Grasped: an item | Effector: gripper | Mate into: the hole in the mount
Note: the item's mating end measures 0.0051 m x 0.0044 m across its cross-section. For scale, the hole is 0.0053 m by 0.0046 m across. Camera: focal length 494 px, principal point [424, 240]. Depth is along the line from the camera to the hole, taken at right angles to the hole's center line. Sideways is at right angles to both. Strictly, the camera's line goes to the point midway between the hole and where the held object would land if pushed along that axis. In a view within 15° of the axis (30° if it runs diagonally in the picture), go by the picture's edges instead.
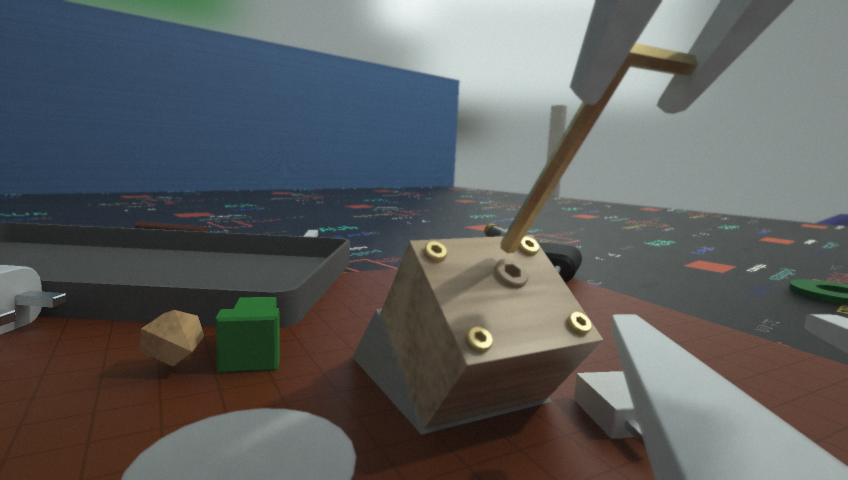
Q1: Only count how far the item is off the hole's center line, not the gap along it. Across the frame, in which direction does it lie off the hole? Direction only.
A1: left

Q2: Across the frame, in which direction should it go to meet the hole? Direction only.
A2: right

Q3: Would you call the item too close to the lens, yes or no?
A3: No
